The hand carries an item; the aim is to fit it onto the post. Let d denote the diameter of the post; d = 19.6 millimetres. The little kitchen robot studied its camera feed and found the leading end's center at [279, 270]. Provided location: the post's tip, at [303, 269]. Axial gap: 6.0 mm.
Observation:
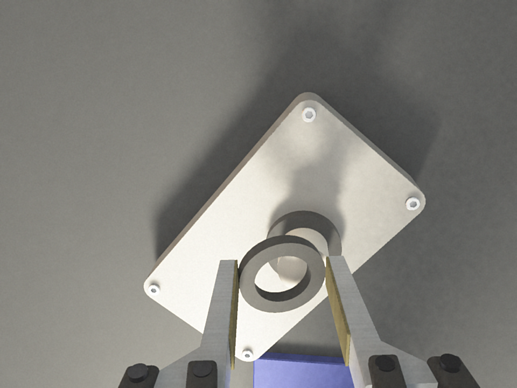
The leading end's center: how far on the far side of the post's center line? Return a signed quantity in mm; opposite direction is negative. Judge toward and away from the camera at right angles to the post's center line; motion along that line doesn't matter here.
-3.3

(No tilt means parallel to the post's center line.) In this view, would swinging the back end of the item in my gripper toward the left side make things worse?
No

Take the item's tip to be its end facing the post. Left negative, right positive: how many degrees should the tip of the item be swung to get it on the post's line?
15°

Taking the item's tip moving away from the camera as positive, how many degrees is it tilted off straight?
-7°

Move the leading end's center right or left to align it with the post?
right

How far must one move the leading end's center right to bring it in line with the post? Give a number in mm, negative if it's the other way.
+8.6

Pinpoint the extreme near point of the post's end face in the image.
[304, 246]

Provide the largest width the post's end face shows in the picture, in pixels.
53 px

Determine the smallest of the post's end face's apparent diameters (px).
45 px

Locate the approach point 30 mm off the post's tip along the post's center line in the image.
[305, 323]

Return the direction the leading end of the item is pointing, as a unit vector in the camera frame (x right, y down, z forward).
[-0.19, -0.48, 0.86]

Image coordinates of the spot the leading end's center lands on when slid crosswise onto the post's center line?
[304, 279]

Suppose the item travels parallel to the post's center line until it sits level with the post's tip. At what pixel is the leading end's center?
[280, 261]

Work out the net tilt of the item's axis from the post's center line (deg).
17°
